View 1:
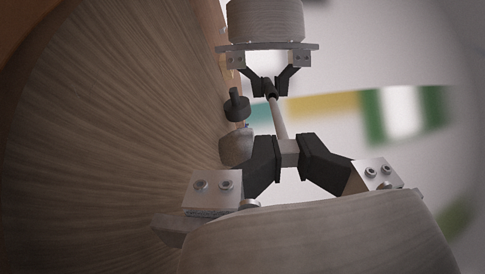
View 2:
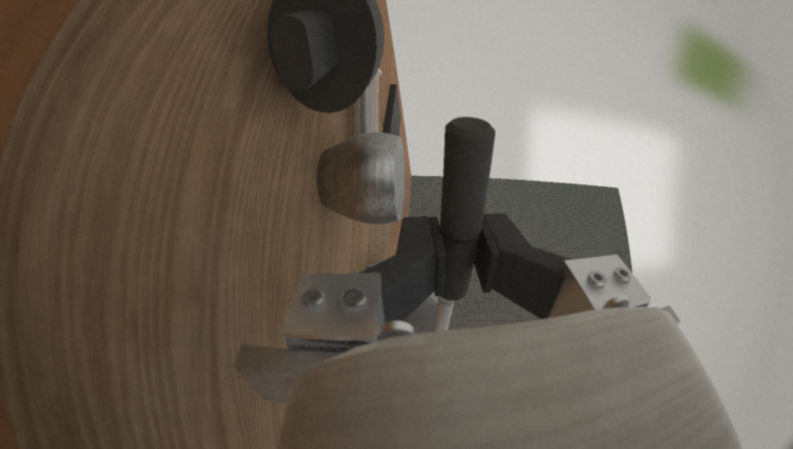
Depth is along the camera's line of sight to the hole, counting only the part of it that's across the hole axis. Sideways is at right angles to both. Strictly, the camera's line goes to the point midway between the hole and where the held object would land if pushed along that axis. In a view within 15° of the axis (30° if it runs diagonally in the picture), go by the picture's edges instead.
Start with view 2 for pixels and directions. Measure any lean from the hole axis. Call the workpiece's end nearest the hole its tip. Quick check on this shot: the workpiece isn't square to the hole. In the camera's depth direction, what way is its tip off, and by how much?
Toward the camera, 2°

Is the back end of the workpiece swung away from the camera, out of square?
Yes

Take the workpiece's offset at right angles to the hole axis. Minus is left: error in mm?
-1.2 mm

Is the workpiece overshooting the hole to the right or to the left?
left

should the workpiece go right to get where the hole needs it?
yes
